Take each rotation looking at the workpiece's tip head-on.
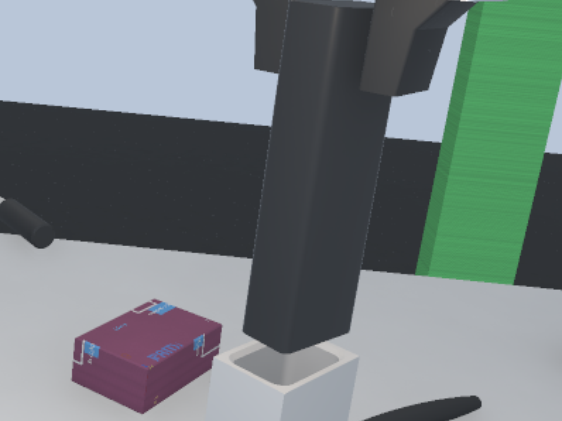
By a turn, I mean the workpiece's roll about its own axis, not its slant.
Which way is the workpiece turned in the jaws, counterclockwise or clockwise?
Counterclockwise
